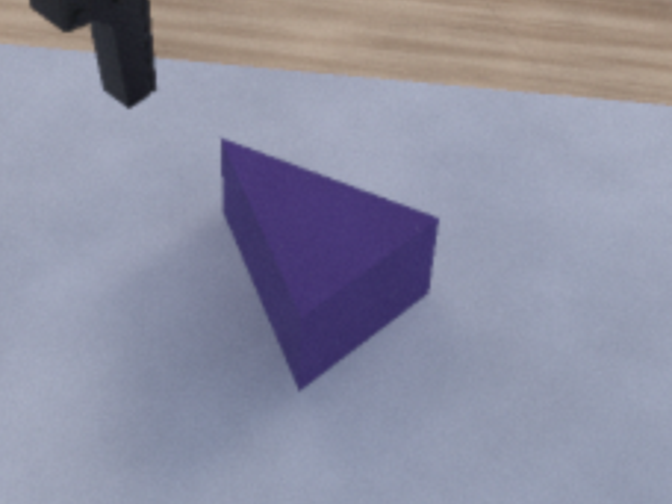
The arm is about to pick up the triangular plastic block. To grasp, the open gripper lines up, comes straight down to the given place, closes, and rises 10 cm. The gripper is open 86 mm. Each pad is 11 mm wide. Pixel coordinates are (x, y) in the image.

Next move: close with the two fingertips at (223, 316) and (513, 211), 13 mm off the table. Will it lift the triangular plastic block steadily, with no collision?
Yes
